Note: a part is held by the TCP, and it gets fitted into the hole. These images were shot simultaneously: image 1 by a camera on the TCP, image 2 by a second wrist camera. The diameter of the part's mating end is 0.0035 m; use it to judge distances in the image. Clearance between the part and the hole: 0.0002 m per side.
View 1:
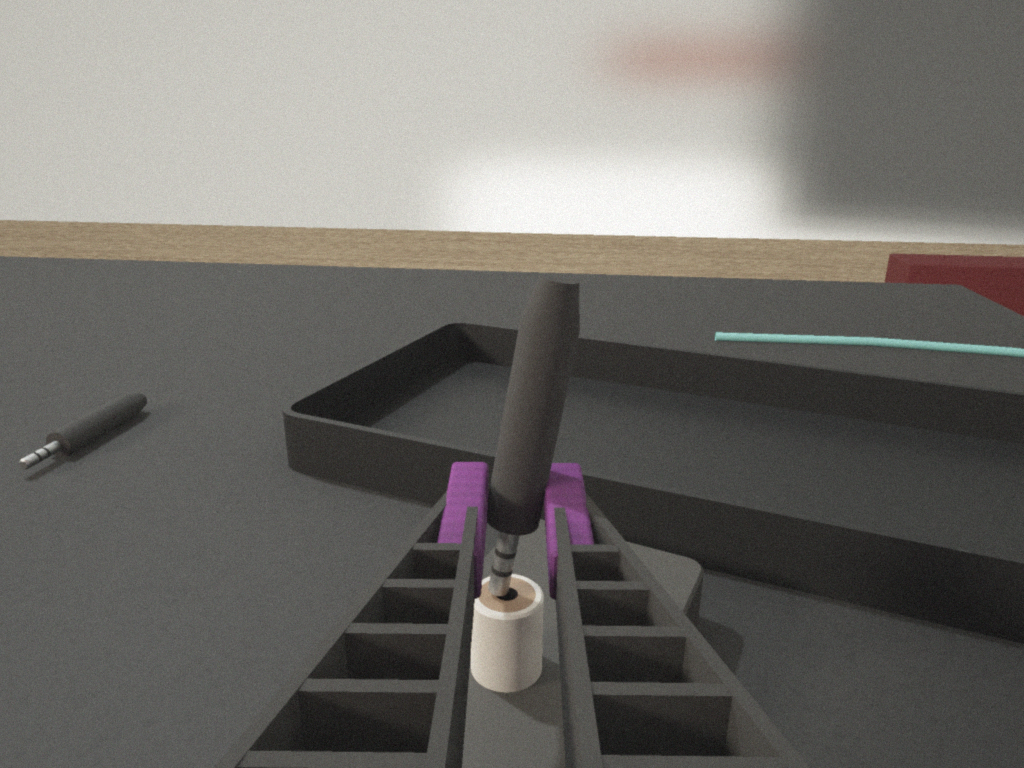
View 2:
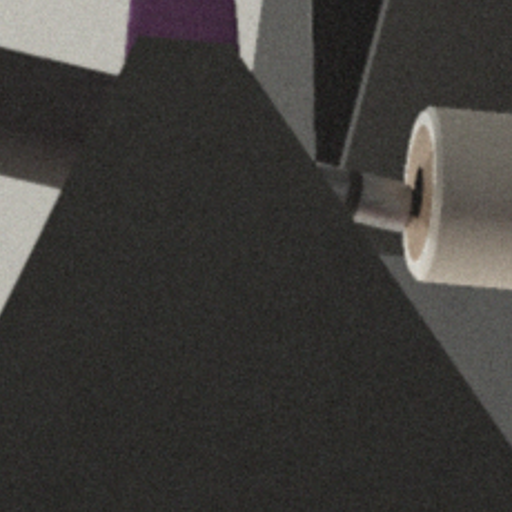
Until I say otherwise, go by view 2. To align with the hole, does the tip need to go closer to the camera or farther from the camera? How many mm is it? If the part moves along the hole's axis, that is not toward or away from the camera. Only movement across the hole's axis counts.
0.8 mm closer
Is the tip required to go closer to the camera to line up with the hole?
yes
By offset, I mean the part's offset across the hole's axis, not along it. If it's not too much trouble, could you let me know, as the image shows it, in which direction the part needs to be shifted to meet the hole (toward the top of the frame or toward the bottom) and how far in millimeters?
Toward the top of the frame, 1.3 mm
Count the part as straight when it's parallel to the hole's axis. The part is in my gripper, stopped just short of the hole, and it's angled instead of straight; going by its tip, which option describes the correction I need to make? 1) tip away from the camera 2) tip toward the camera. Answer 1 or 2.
2
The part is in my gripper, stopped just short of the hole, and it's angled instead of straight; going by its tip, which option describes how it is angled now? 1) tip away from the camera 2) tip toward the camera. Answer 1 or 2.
1
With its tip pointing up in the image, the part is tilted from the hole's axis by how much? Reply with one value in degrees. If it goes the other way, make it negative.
-8
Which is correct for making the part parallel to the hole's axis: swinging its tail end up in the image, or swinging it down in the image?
down
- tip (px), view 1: [497, 591]
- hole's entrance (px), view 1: [506, 594]
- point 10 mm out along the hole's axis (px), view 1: [507, 542]
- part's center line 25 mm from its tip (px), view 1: [523, 459]
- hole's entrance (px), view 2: [418, 192]
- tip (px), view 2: [410, 209]
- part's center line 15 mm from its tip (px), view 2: [211, 161]
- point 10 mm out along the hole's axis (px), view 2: [280, 179]
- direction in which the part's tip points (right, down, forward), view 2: [0.97, 0.25, 0.08]
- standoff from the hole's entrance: 0.3 mm
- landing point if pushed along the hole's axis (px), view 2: [415, 210]
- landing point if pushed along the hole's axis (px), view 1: [497, 593]
